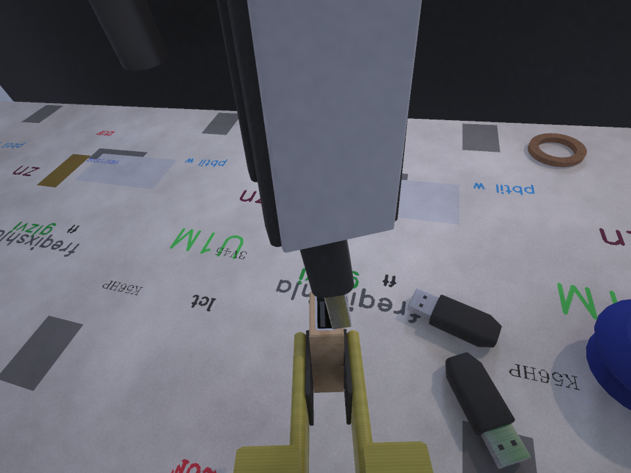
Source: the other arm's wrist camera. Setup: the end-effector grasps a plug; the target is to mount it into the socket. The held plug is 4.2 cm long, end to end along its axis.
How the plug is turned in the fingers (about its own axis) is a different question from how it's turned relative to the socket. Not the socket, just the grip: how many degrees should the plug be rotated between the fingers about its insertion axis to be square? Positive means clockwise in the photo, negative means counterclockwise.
-15.3°

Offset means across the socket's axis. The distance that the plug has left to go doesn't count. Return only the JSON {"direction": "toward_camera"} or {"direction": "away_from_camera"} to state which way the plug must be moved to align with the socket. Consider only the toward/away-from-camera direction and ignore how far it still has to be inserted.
{"direction": "away_from_camera"}

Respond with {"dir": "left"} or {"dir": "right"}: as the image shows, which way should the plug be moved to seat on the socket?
{"dir": "left"}

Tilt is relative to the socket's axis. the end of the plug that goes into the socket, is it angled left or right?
right

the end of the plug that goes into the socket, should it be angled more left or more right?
left
